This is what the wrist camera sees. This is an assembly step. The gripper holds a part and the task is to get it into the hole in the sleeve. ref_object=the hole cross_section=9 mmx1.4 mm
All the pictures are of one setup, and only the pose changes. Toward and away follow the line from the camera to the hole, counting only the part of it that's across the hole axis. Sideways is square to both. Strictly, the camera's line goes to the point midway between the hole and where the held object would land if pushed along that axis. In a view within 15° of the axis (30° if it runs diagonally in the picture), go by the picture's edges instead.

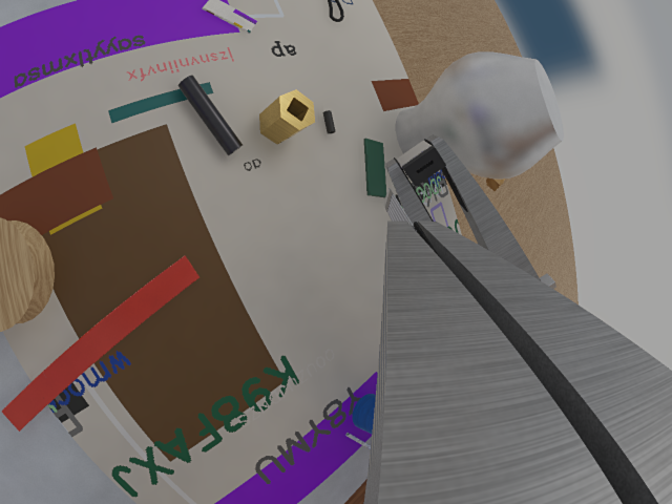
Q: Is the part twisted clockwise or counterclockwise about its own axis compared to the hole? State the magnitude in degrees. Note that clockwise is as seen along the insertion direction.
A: Counterclockwise, 40.0 deg
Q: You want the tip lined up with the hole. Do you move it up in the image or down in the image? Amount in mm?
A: Up, 14.1 mm

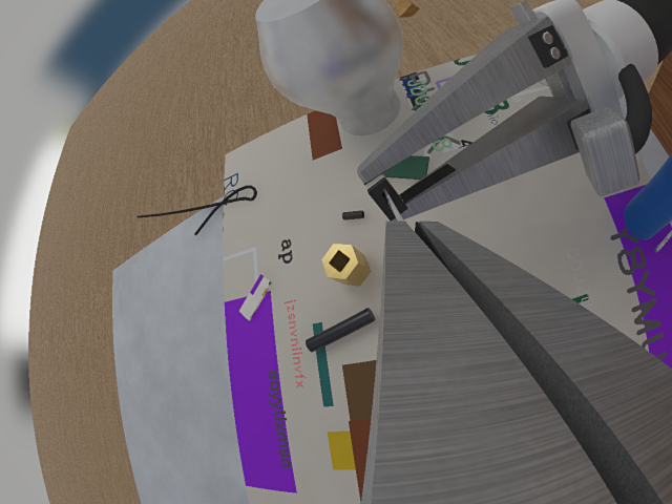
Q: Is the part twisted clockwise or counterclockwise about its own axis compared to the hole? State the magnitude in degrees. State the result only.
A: Clockwise, 18.2 deg
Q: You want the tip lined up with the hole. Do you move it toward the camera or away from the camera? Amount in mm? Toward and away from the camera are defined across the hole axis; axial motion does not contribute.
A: Away, 2.0 mm

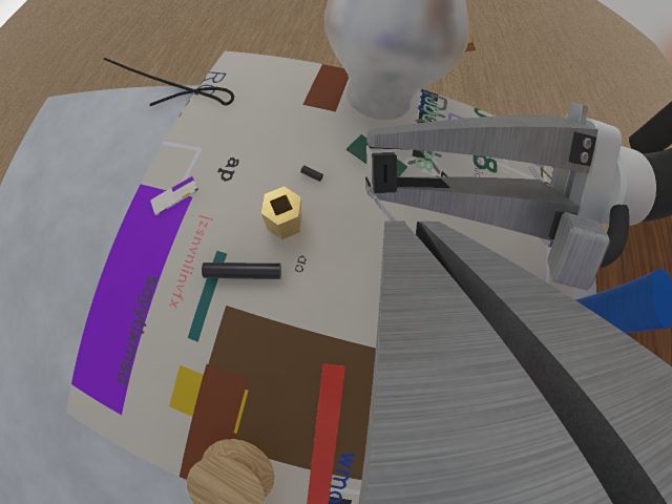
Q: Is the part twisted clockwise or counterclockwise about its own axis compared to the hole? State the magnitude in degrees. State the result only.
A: Counterclockwise, 26.8 deg
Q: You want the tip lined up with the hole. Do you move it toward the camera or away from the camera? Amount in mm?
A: Toward, 5.1 mm

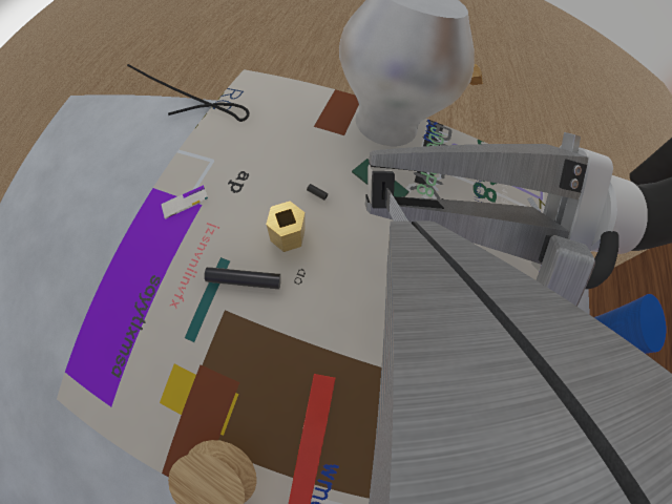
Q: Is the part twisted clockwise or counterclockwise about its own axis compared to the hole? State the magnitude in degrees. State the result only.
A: 0.0 deg
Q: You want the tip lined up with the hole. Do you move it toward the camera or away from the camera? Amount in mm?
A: 0.0 mm

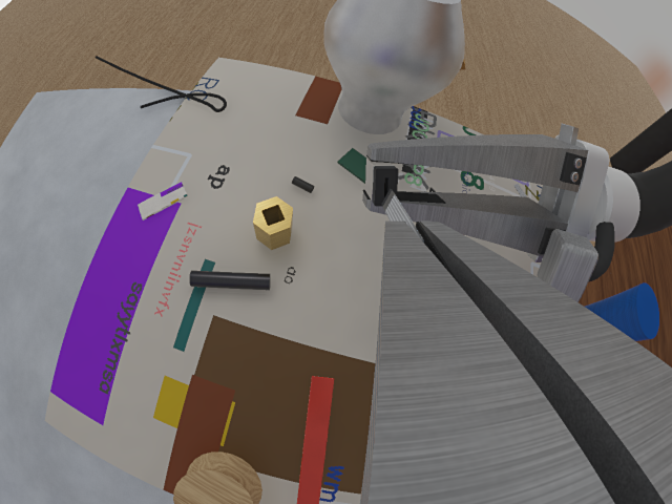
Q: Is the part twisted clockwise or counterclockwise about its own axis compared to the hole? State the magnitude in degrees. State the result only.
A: Clockwise, 25.7 deg
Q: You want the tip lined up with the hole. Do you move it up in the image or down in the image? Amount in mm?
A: Up, 3.9 mm

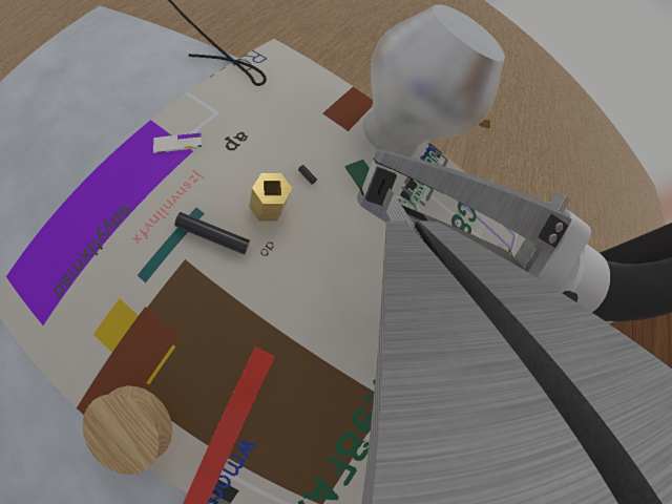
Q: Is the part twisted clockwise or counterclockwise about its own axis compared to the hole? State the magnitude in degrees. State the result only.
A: 0.0 deg
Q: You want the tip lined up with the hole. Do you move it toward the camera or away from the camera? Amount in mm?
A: 0.0 mm

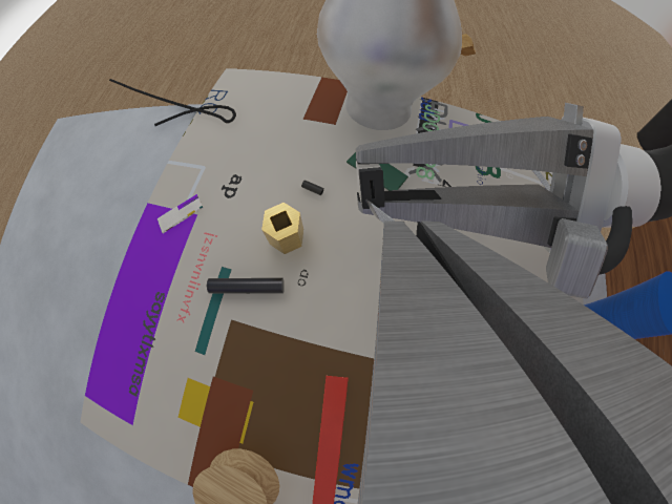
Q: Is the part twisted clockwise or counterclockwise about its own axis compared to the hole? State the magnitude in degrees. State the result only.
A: Counterclockwise, 23.1 deg
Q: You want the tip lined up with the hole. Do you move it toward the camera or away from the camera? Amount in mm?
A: Toward, 7.2 mm

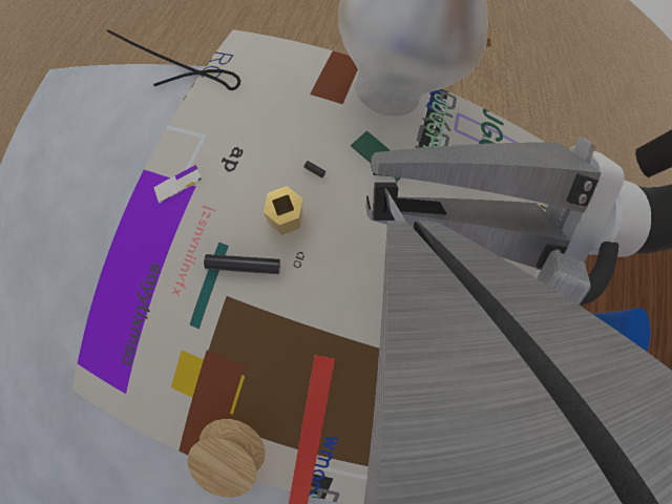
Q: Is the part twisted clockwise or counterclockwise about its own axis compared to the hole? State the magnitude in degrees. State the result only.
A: Counterclockwise, 12.4 deg
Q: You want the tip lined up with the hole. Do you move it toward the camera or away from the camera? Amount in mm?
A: Away, 4.3 mm
